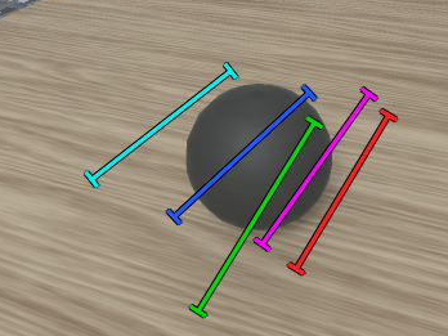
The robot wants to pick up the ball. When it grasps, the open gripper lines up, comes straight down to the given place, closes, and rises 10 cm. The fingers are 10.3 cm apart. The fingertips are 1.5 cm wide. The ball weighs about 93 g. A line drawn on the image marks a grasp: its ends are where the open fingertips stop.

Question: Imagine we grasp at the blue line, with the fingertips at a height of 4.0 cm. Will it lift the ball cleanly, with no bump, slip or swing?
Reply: Yes.
